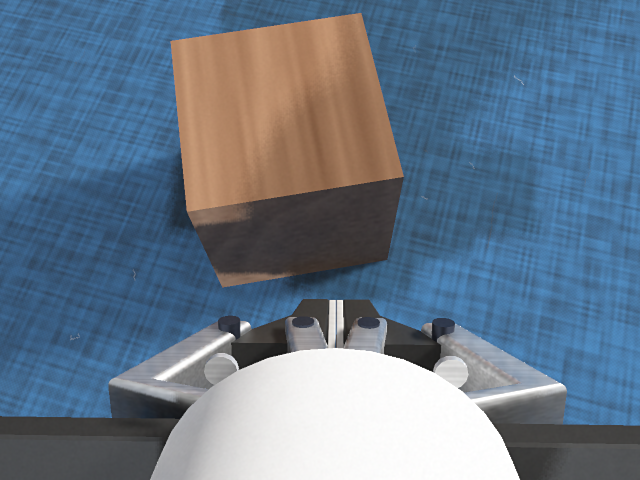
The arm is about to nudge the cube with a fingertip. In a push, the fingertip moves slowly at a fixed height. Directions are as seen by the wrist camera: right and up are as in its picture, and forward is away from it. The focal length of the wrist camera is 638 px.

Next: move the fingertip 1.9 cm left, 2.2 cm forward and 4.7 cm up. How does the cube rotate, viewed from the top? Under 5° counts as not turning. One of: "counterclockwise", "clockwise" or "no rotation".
clockwise

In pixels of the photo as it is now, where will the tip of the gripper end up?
(262, 156)

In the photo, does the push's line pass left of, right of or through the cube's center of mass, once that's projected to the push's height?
Left of it

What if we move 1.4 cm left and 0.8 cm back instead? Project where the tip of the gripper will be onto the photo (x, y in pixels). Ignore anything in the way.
(272, 347)

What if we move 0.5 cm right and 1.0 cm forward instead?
(354, 336)

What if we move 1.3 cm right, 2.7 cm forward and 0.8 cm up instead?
(379, 298)

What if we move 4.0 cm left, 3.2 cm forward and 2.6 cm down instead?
(195, 414)
